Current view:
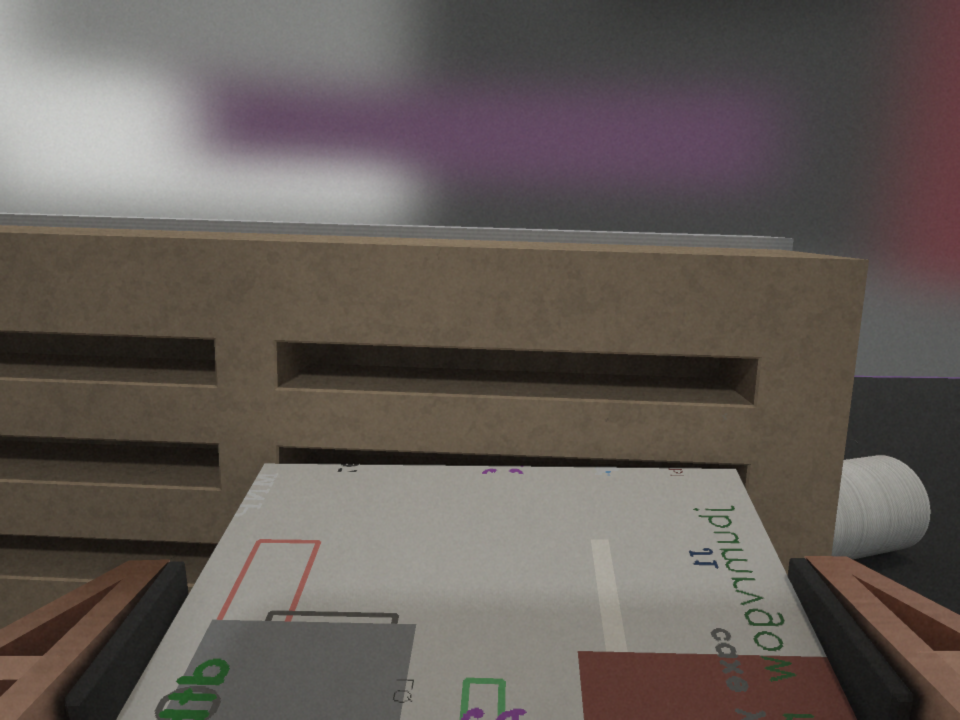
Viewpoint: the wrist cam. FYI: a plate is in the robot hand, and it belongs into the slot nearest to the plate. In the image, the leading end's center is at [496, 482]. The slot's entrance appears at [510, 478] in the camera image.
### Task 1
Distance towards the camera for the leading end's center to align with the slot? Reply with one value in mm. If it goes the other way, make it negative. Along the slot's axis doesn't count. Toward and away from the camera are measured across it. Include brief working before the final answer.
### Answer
Leading end at [496, 482], slot at [510, 478]
Gap along the axis ≈ 1.2 mm
Pushed straight in, it lands at [496, 478]
Its miss has a component of 0.2 px away from the camera
Scale that way ≈ 7.38 px/mm
Offset = 0.2 / 7.38 = 0.0 mm
=> 0.0
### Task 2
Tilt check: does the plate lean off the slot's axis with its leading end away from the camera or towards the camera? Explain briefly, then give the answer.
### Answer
If it were straight, the plate would be seen about 20° from end-on
It's seen about 34° from end-on
Its rear end leans 34 - 20 = 14° away from the camera, so its leading end points towards the camera
=> towards
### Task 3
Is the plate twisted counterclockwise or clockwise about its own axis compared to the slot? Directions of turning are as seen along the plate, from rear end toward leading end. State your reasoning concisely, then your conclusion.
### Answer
Across its leading end, its midline runs from [267, 479] to [732, 485]
Matched to the slot, that would run from [266, 471] to [731, 492]
So it's rolled about 2° counterclockwise
=> counterclockwise
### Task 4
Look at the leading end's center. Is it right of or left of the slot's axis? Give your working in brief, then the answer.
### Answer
Leading end at [496, 482], slot at [510, 478]
Gap along the axis ≈ 1.2 mm
Pushed straight in, it lands at [496, 478]
Its miss has a component of 13.6 px left
Scale that way ≈ 7.75 px/mm
Offset = 13.6 / 7.75 = 1.8 mm
=> left
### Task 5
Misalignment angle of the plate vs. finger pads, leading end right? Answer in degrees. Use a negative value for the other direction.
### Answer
3
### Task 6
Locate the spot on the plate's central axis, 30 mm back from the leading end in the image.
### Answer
[487, 667]
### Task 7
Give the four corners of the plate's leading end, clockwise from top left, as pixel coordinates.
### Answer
[265, 462], [735, 468], [730, 501], [270, 495]
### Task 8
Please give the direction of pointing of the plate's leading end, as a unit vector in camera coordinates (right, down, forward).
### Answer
[0.05, -0.41, 0.91]
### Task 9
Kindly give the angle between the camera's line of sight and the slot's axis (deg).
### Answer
20°
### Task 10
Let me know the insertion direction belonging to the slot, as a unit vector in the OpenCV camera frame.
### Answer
[0.03, -0.19, 0.98]
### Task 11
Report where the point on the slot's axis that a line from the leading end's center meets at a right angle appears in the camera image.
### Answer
[510, 482]
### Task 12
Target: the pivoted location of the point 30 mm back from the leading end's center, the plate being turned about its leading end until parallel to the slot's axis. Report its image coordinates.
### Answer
[492, 600]
